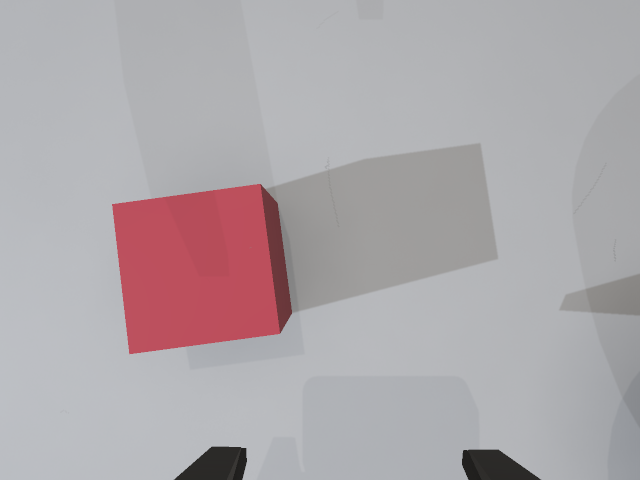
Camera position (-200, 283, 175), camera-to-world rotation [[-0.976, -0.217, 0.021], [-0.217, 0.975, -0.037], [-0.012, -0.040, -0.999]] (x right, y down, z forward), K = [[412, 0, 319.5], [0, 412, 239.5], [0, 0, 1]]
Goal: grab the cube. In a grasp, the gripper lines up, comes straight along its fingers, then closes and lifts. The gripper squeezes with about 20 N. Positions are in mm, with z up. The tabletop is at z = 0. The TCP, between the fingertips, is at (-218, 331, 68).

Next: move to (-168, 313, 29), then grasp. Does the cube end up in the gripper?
Yes

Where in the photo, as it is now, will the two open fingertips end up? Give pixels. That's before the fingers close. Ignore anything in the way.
(141, 319) and (296, 320)

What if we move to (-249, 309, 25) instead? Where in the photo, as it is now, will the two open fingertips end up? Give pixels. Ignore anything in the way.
(367, 355) and (520, 356)

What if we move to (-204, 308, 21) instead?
(248, 323) and (396, 324)

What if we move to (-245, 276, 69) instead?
(394, 268) and (611, 269)

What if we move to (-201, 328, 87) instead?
(154, 462) and (415, 465)
